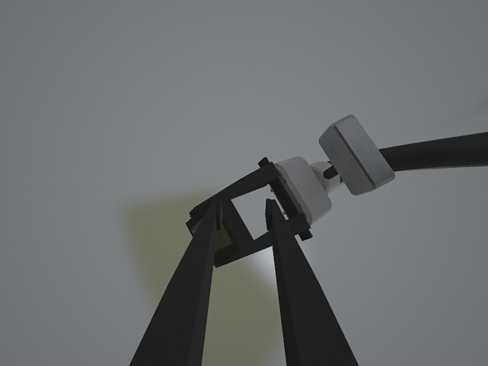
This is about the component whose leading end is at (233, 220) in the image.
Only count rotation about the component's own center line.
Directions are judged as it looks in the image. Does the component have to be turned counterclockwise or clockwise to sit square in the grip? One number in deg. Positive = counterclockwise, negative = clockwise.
-2
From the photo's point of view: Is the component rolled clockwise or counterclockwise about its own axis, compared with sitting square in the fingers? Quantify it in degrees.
Counterclockwise, 2°
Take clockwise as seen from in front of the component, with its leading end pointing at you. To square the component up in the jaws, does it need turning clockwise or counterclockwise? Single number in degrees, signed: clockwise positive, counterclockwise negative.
2
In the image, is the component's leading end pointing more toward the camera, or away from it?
Toward
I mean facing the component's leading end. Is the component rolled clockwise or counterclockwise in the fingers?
Counterclockwise
